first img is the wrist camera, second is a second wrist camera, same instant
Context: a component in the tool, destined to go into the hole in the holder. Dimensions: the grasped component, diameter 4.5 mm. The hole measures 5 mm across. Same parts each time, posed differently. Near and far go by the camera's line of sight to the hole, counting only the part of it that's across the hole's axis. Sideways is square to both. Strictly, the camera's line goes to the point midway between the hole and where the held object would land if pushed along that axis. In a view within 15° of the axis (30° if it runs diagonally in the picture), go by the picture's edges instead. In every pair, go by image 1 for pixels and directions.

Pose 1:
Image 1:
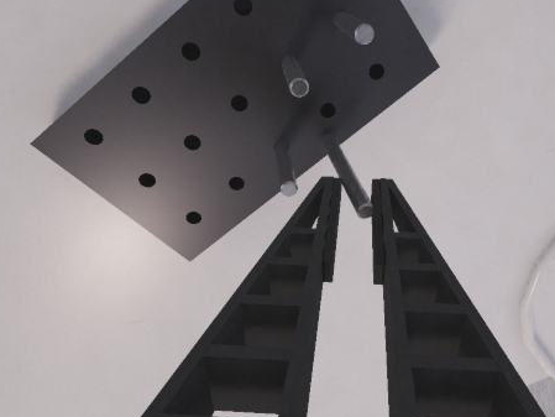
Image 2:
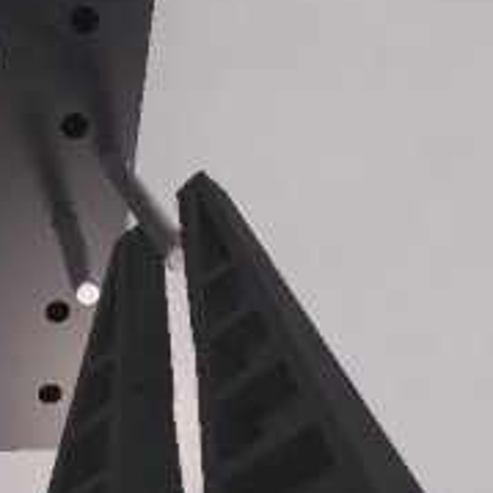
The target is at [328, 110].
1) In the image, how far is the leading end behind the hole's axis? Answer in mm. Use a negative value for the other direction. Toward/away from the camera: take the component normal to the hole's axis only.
8

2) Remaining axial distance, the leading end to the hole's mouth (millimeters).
1 mm

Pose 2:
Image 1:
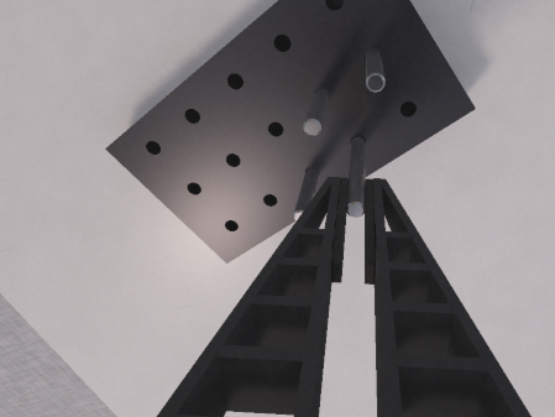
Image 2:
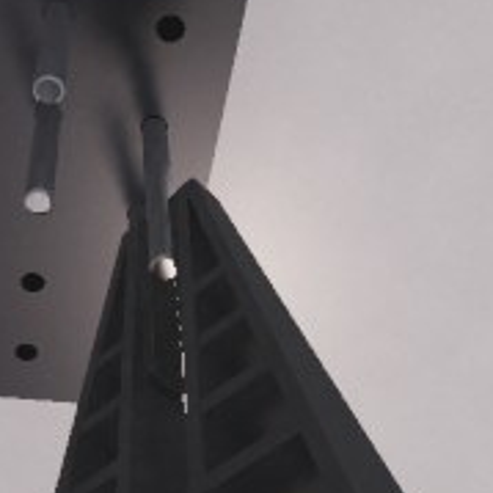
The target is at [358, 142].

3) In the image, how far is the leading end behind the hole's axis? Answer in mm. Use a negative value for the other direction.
0

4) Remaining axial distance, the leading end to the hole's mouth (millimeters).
0 mm
